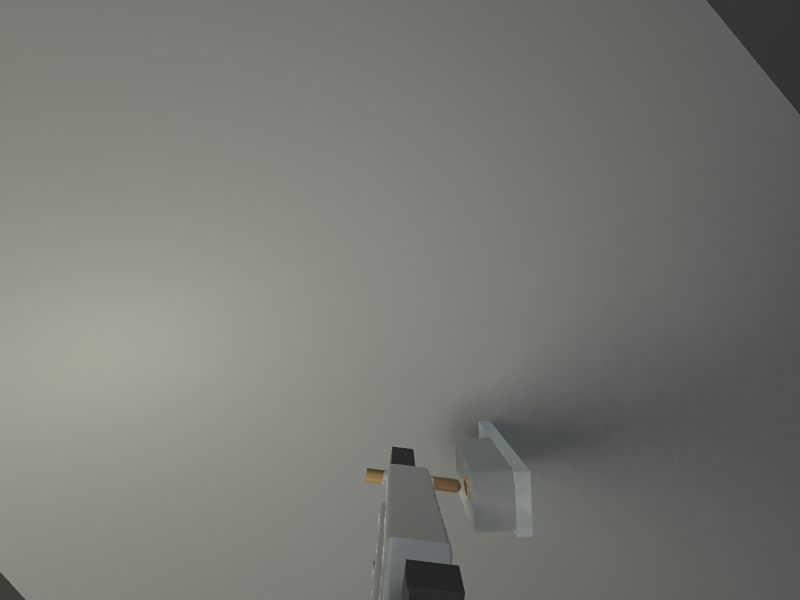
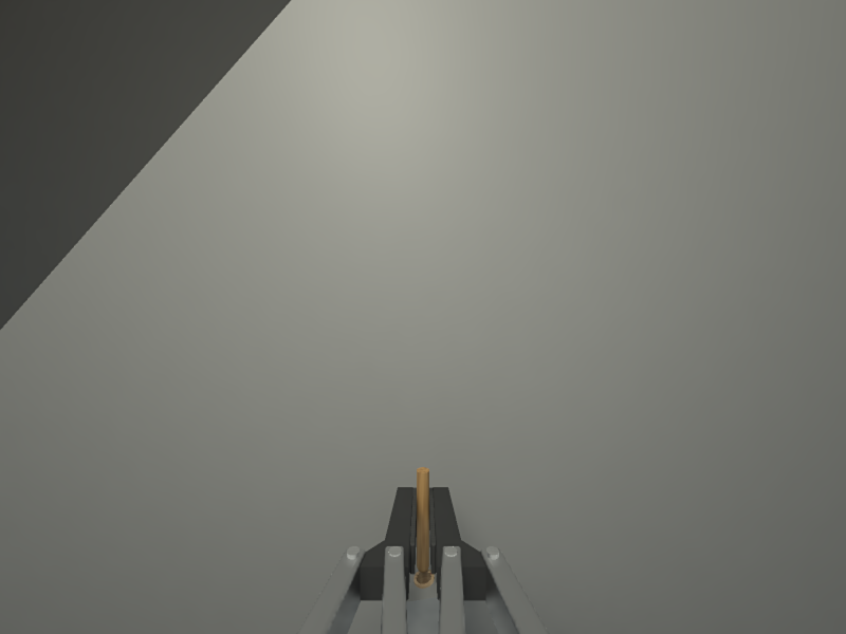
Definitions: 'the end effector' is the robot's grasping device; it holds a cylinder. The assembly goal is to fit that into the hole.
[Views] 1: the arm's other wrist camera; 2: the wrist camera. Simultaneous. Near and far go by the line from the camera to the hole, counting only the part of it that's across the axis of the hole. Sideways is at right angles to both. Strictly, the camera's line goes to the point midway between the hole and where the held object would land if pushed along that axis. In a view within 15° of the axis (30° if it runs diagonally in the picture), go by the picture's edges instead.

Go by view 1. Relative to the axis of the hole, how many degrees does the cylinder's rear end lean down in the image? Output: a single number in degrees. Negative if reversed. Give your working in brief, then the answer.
Tip at (460, 486)
30 mm back along its center line: (403, 479)
If it were straight, that would be at (403, 489)
The difference has a component of 10.0 px up in the image
At about 2.25 px/mm, that's 10.0 / 2.25 = 4.4 mm
Its rear end leans asin(4.4 / 30) = 8° that way, so its tip points down in the image
Answer: -8
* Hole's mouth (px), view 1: (465, 487)
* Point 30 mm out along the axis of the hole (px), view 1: (407, 490)
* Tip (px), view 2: (422, 570)
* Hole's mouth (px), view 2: (423, 577)
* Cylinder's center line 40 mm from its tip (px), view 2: (422, 489)
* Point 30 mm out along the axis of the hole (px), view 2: (414, 517)
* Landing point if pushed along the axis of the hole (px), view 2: (423, 575)
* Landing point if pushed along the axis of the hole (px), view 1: (465, 486)
